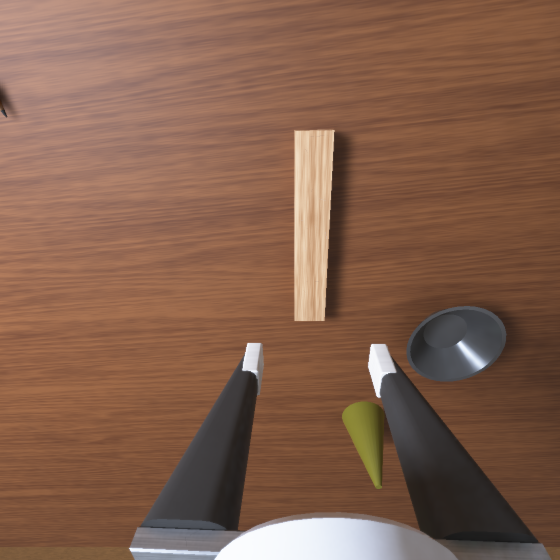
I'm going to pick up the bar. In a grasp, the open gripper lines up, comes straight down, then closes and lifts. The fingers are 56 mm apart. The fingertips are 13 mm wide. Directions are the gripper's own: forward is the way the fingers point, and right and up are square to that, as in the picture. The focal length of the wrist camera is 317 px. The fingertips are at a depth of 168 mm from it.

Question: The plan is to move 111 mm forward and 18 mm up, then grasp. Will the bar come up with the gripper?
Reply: No.

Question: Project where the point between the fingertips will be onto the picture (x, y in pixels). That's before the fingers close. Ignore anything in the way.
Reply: (309, 247)

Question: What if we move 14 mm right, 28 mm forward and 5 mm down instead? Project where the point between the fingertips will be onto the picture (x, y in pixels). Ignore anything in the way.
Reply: (336, 331)

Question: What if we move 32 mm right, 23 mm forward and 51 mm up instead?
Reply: (379, 248)

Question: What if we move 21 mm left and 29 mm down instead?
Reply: (278, 393)

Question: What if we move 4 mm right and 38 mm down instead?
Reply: (321, 406)

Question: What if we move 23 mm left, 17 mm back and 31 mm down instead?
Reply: (272, 421)

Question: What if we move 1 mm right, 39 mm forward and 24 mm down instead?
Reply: (314, 344)

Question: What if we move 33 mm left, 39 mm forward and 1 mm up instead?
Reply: (261, 312)

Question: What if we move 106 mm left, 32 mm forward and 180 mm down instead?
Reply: (190, 486)
